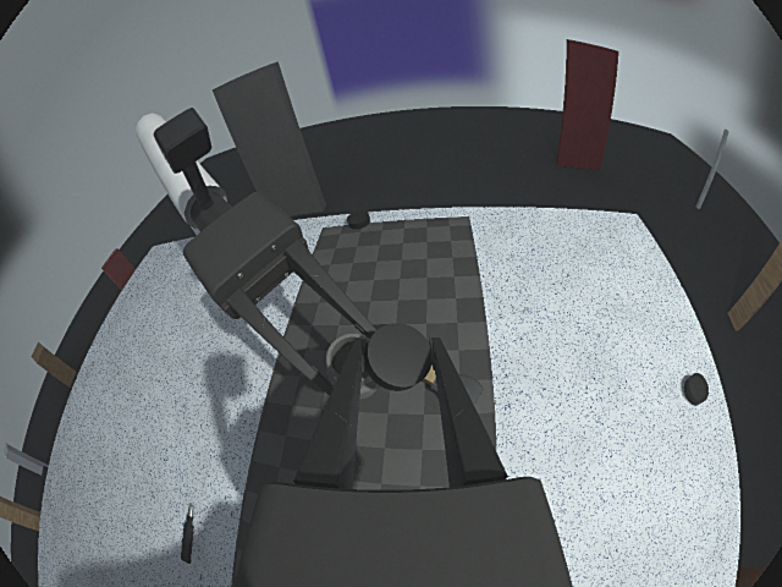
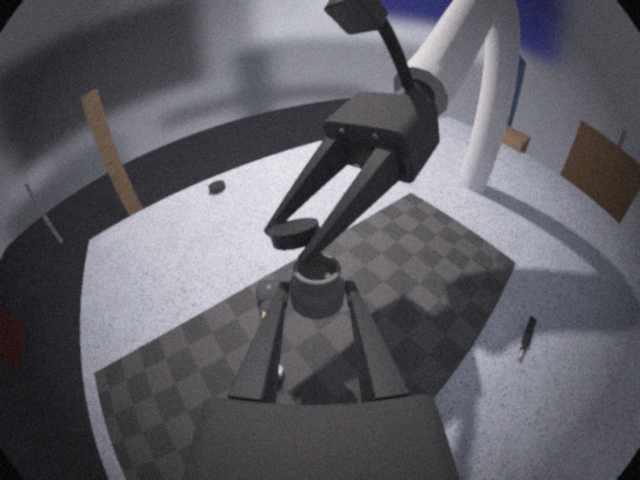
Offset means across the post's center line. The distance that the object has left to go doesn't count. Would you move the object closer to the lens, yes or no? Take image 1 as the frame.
No
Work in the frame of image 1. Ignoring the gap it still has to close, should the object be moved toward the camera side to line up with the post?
No
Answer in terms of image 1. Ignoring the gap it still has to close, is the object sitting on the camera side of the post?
Yes
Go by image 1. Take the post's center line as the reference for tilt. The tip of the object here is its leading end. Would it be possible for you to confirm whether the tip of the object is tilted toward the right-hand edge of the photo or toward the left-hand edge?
It is tilted toward the left-hand edge.
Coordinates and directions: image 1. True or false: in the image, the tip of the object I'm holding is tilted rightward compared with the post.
False
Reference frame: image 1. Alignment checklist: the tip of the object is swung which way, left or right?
left
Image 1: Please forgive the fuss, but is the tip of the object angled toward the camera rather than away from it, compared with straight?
No
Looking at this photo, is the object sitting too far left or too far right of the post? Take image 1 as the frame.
It's sitting too far right.
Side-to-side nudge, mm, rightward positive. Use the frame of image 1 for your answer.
-25.7 mm
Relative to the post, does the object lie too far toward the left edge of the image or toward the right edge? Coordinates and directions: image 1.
It lies too far toward the right edge.
